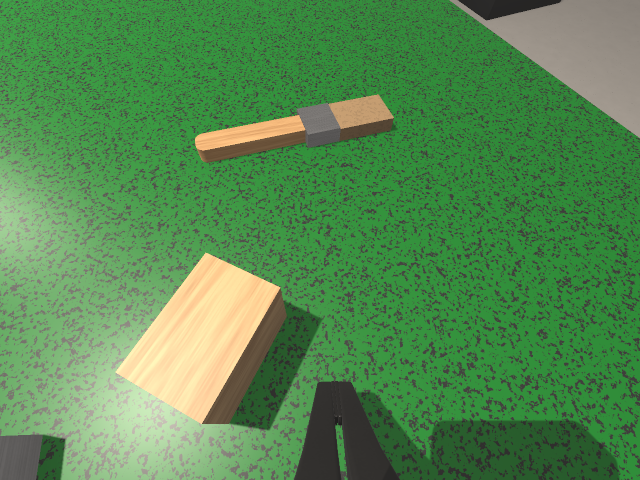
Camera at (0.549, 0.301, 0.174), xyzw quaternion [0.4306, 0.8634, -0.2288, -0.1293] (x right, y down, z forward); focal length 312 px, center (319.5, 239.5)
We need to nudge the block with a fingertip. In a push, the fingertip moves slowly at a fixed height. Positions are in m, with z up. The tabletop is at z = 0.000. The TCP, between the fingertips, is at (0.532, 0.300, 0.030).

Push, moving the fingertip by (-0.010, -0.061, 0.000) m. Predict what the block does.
It slides, and turns counterclockwise by about 35° (seen from above).
